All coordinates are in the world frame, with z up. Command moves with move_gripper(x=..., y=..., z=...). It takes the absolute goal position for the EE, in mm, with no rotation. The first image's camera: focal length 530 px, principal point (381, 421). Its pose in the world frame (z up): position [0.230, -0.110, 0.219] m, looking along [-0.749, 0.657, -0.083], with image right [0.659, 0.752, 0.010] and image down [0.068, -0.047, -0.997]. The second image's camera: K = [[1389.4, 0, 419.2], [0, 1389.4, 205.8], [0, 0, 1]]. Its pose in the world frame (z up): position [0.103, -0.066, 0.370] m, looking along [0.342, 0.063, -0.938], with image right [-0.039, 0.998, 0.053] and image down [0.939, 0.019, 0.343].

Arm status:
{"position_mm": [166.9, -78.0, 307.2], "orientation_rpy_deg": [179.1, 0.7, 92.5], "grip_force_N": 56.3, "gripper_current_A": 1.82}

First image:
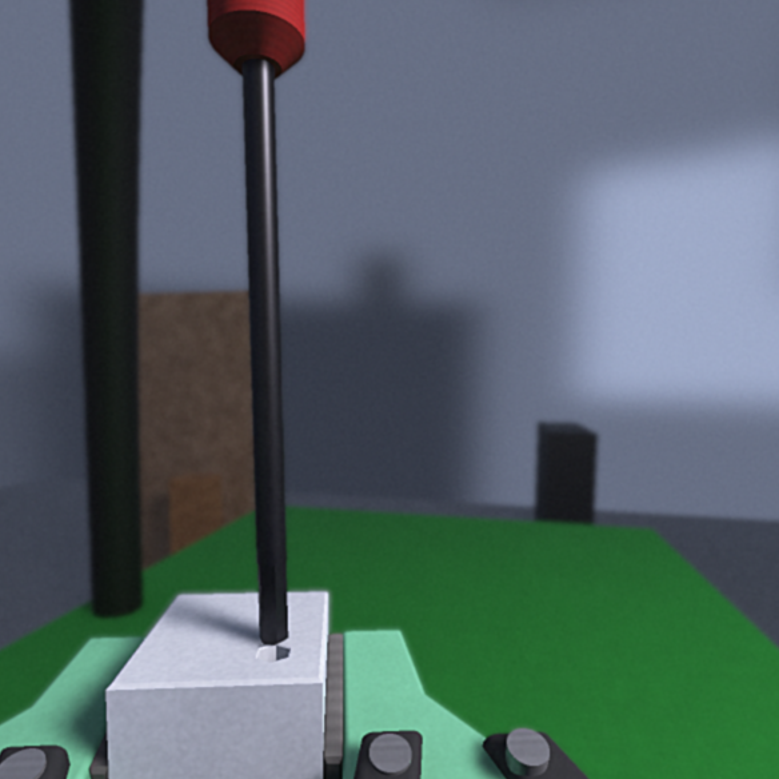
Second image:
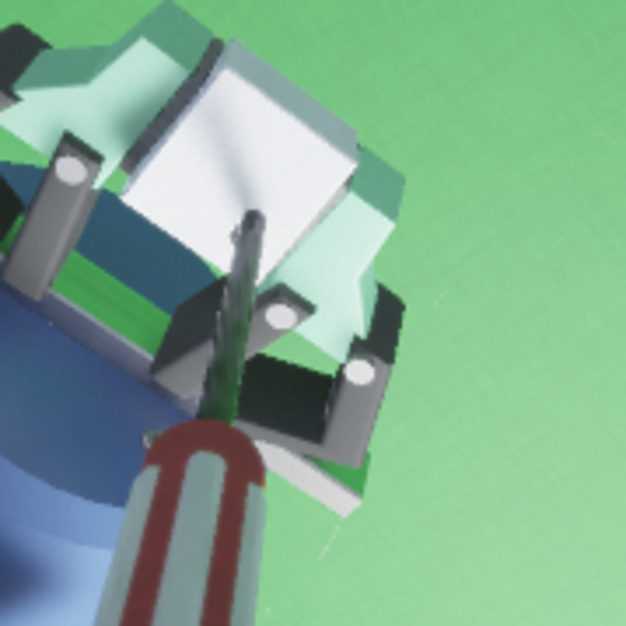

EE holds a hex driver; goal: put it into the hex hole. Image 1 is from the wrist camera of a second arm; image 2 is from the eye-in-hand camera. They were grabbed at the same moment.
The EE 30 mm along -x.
move_gripper(x=136.9, y=-78.0, z=307.2)

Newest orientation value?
[179.1, 0.7, 92.5]

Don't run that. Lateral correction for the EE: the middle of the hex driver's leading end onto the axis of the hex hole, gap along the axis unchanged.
move_gripper(x=169.5, y=-79.6, z=307.2)
